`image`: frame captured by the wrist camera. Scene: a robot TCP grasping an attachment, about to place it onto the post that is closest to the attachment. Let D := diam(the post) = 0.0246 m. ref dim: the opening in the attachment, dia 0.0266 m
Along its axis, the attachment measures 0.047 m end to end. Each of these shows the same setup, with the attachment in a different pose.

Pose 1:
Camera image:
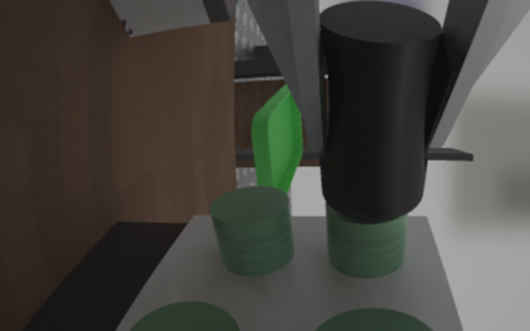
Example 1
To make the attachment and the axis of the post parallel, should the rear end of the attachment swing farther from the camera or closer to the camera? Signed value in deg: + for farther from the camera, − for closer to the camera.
+12
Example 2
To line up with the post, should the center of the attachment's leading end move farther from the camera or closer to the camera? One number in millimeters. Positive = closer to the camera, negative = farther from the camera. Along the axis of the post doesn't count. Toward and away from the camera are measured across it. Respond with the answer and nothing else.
-2.3
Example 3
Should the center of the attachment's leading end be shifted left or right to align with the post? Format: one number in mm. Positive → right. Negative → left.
-1.6
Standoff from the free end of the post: 6.1 mm

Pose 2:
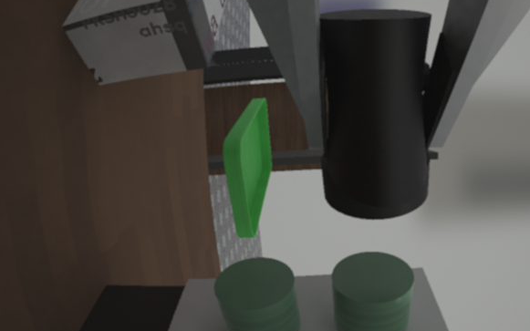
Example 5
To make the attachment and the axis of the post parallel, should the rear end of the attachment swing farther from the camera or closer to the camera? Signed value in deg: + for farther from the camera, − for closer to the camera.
+5
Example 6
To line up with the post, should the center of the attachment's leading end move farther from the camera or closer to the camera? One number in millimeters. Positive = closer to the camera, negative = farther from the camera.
+5.8
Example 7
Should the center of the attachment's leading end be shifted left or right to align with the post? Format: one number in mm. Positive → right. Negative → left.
-0.2
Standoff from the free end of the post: 25.1 mm
